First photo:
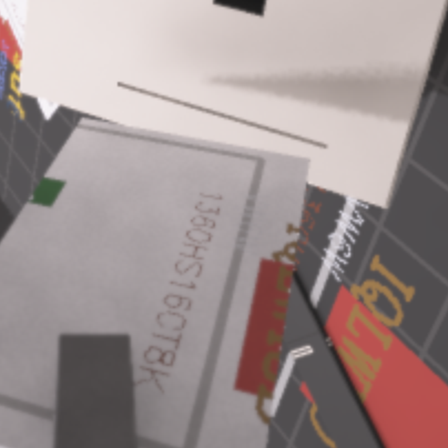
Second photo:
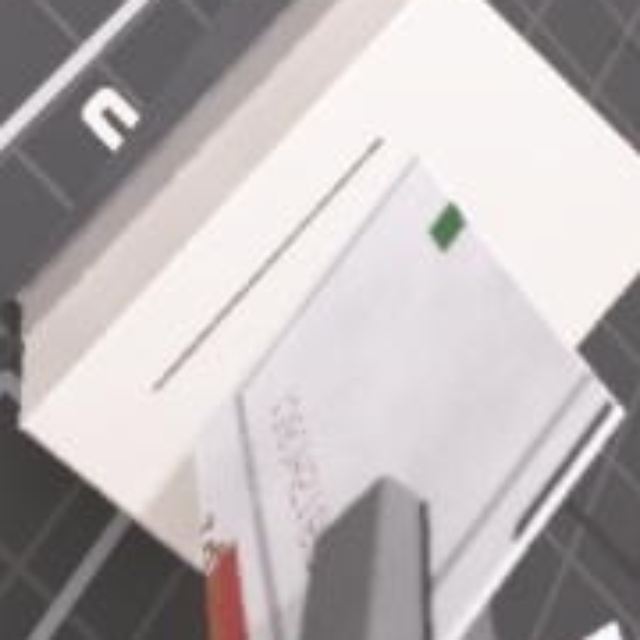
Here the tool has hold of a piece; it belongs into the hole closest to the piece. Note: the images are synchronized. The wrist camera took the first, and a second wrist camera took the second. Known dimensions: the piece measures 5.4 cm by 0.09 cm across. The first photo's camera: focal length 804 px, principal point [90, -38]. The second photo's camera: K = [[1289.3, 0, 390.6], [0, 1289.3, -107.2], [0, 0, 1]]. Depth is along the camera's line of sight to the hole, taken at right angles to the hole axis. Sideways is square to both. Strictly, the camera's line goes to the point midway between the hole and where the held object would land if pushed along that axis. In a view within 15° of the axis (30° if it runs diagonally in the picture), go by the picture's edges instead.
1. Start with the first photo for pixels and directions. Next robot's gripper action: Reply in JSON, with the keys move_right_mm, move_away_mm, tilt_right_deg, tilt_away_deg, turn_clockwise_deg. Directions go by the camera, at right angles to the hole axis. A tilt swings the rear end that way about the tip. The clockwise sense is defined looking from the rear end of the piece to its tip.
{"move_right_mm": 2.8, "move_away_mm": 1.1, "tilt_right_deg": -4, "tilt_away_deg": -1, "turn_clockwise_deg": 6}
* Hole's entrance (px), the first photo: [217, 113]
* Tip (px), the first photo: [191, 138]
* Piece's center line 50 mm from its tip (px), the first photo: [131, 287]
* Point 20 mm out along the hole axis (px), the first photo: [196, 154]
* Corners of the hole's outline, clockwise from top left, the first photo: [122, 83], [322, 143], [321, 147], [121, 87]
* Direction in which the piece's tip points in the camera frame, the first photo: [0.33, -0.34, 0.88]
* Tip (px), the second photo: [306, 294]
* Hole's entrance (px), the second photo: [269, 263]
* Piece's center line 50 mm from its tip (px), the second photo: [362, 459]
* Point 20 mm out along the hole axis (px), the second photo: [290, 306]
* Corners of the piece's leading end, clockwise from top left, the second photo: [407, 156], [411, 160], [204, 434], [199, 431]
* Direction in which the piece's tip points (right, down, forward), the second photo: [-0.19, -0.07, 0.98]
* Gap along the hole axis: 1.69 cm
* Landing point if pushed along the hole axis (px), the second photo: [287, 259]
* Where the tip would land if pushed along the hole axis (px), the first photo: [209, 105]
